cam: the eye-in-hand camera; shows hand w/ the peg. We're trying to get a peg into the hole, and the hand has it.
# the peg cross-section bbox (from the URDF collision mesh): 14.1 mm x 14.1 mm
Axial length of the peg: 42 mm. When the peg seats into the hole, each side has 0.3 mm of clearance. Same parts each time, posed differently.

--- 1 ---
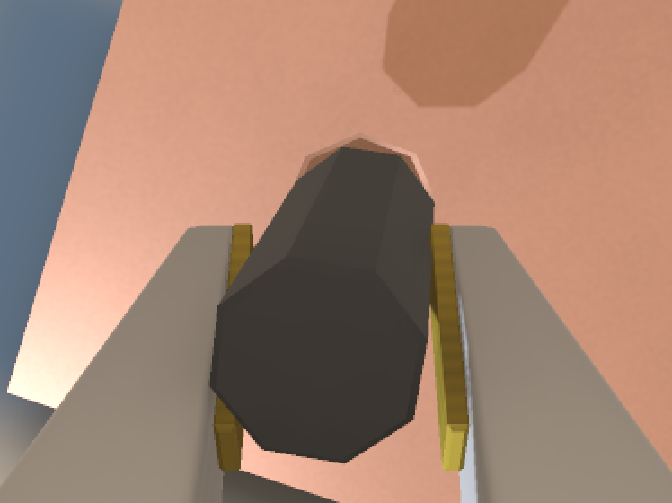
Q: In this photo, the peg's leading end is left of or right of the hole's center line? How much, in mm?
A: 0.1 mm left

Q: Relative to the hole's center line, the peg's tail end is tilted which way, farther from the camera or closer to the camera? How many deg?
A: 4° closer

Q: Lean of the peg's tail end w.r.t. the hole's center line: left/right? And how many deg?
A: 5° left
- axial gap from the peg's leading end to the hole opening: 12.5 mm

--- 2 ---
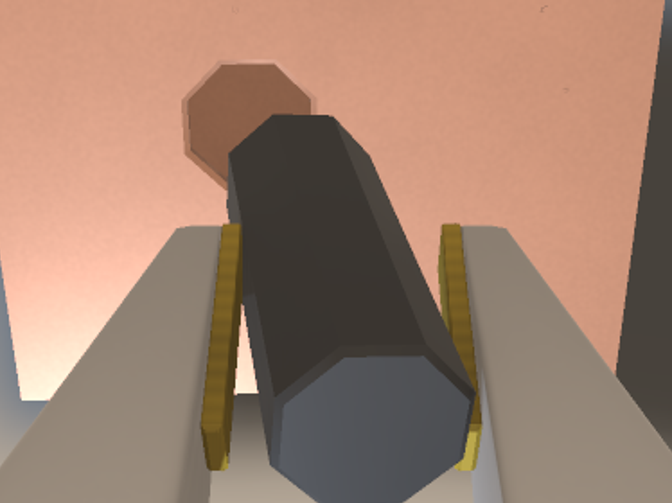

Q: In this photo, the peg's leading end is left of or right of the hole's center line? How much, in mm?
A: 4.9 mm right

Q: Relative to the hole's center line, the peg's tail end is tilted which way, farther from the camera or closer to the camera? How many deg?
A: 6° farther

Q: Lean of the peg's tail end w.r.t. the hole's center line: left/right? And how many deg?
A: 5° right
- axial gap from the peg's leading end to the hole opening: 23.8 mm

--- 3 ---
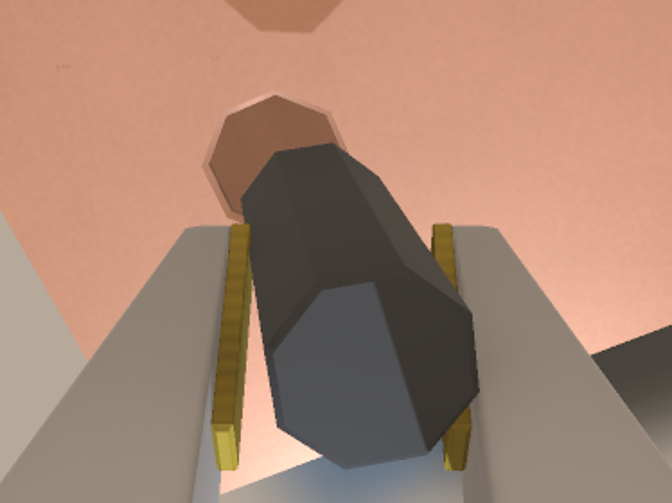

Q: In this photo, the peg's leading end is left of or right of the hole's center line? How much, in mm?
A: 4.4 mm right

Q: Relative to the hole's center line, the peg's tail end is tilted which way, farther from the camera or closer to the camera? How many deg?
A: 4° closer

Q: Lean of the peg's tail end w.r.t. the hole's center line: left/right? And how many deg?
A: 6° right
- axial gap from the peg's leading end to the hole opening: 15.5 mm

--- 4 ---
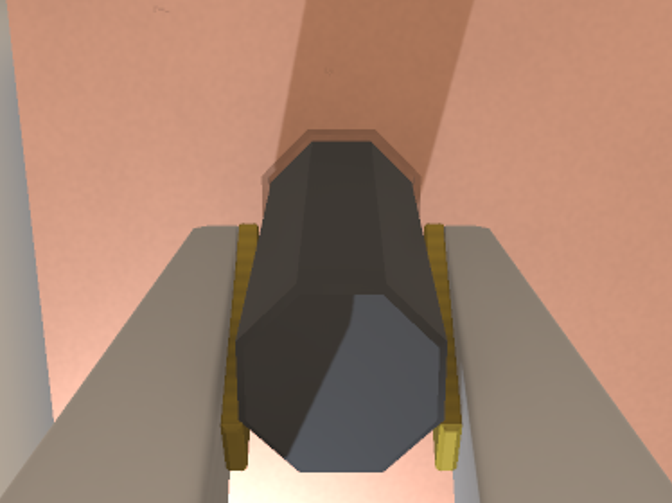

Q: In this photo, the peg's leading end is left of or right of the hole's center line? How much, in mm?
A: 0.0 mm

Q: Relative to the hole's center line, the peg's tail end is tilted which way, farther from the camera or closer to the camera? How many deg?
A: 0°

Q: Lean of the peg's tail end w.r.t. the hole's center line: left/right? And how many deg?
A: 0°
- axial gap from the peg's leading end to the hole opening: 0.1 mm
